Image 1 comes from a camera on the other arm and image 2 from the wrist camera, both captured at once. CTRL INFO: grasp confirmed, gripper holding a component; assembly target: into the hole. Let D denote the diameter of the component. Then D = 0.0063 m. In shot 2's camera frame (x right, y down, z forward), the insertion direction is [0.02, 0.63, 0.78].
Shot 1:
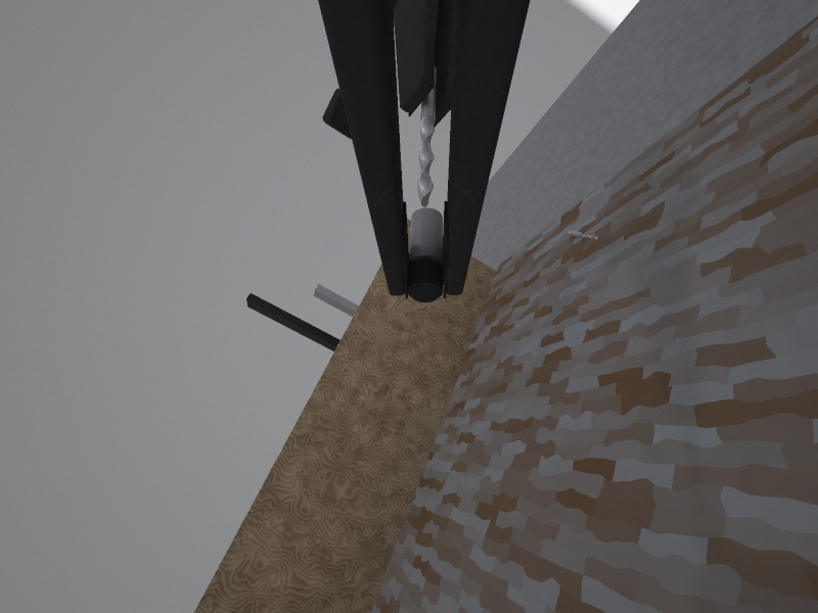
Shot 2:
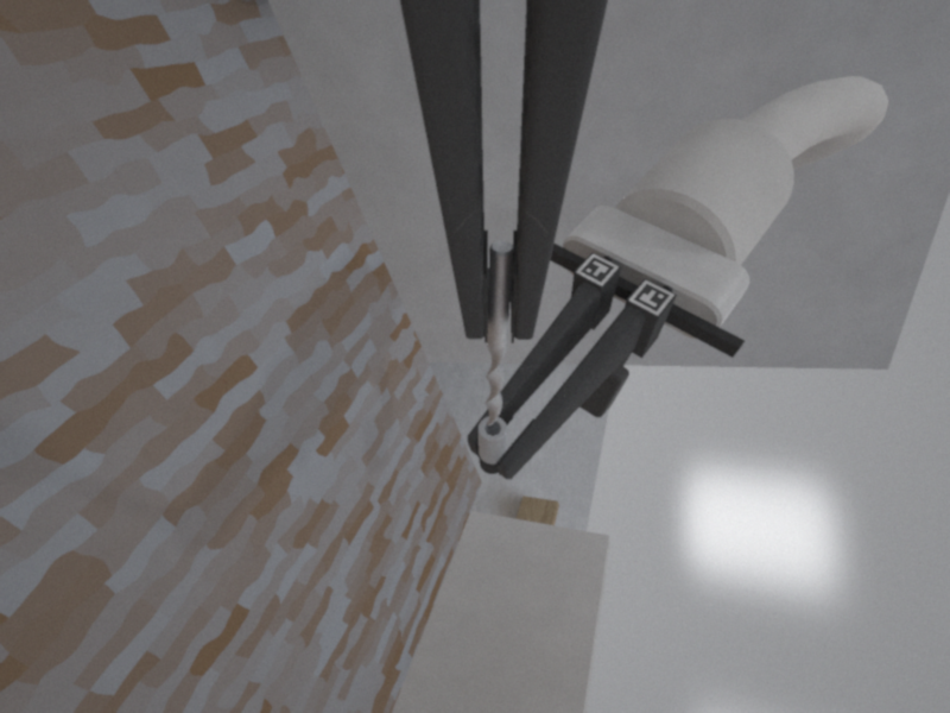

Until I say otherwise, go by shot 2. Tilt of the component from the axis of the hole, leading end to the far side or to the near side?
Near side

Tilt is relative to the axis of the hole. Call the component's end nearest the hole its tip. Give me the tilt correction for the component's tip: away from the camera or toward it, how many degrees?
Away from the camera, 2.0°

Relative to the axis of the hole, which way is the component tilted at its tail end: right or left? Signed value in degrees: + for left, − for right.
-1.1

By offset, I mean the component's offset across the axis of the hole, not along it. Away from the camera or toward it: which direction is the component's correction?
Away from the camera.

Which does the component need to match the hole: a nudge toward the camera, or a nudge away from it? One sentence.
It needs a nudge away from the camera.
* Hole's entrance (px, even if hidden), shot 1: [426, 218]
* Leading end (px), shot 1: [424, 201]
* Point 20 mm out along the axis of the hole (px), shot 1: [428, 178]
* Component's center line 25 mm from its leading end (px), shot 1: [426, 154]
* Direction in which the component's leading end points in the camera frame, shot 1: [-0.05, 0.90, -0.44]
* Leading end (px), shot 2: [492, 419]
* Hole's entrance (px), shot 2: [492, 427]
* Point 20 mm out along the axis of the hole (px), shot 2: [493, 400]
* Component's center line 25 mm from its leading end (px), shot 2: [494, 379]
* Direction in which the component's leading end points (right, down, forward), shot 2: [0.00, 0.65, 0.76]
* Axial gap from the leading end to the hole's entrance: 9 mm
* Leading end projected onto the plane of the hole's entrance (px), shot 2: [492, 431]
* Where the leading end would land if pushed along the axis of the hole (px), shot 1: [424, 220]
